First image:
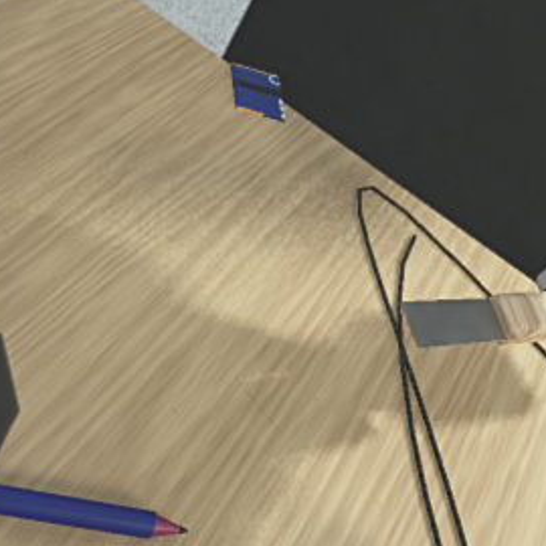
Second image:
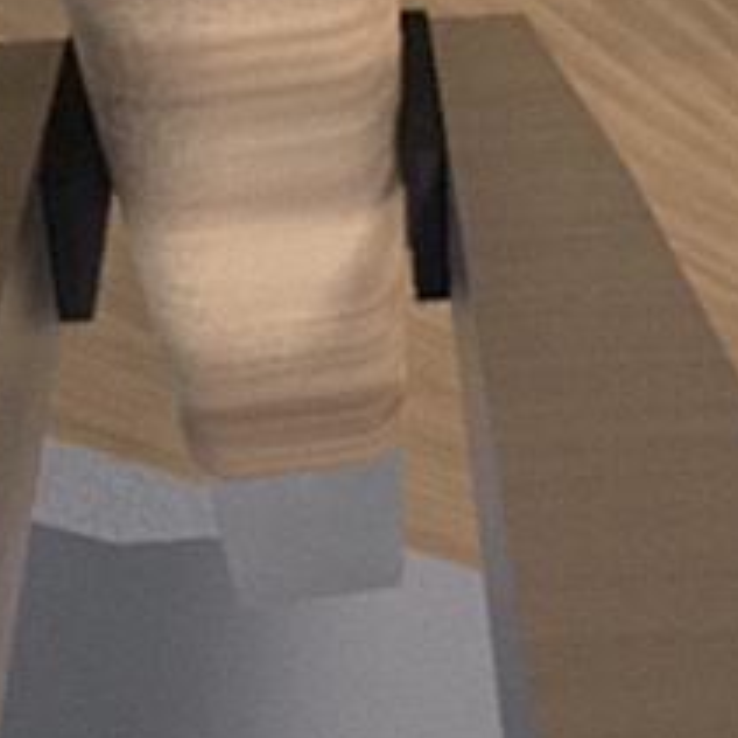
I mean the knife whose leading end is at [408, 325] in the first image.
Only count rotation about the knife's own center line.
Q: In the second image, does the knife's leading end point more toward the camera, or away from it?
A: away
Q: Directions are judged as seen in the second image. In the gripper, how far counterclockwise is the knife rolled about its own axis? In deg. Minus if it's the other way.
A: 5
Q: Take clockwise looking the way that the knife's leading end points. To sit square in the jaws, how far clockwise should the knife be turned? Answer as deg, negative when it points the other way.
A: 5
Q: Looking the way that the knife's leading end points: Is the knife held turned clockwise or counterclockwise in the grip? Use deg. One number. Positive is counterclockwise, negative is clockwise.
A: 5
